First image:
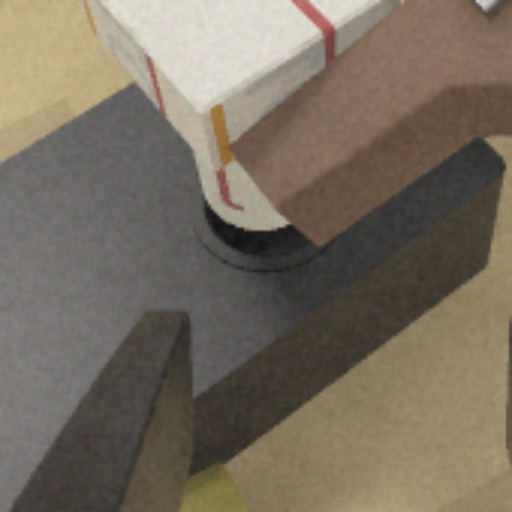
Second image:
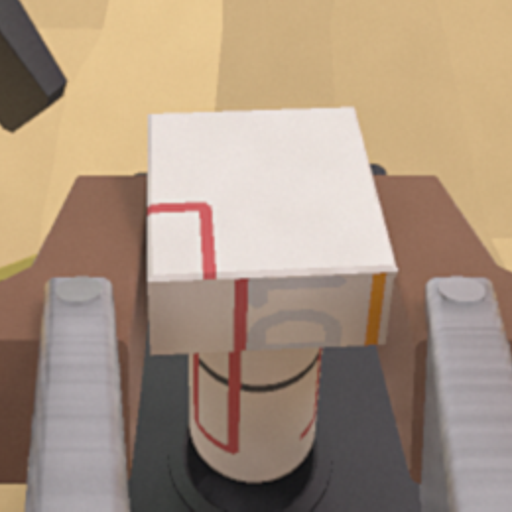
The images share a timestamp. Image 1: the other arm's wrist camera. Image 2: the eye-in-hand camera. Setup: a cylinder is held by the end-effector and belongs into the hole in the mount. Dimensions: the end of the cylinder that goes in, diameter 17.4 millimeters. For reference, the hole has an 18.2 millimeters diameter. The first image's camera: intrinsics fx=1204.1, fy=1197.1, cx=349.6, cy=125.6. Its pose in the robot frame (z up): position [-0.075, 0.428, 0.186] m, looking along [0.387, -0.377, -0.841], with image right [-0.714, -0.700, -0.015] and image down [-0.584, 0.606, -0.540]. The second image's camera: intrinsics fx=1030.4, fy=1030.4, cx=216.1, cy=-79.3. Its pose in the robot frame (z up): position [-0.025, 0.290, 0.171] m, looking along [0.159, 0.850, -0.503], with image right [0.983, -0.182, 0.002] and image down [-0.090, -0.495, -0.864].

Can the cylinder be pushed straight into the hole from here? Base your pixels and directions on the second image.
Yes. It's lined up and straight, so guide it straight in.

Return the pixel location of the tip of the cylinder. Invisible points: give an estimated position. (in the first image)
[263, 179]

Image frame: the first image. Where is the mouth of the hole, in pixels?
[268, 198]

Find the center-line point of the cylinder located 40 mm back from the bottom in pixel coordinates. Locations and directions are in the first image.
[236, 4]

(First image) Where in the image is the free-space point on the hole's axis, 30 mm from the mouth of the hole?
[251, 81]

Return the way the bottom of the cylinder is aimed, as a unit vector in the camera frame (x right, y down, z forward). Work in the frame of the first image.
[0.02, 0.54, 0.84]

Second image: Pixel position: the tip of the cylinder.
[252, 425]

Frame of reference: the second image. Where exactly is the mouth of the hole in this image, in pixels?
[250, 449]

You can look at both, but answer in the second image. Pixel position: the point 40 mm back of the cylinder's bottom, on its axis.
[260, 218]

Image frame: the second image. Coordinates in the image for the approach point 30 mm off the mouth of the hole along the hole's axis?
[254, 306]

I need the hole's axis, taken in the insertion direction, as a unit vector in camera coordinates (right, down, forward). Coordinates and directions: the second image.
[0.00, 0.86, 0.50]

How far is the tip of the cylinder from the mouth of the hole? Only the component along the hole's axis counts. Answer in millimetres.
5 mm

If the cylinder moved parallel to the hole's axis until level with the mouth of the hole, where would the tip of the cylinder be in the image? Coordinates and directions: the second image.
[251, 447]

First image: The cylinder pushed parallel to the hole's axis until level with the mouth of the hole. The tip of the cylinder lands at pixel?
[266, 197]
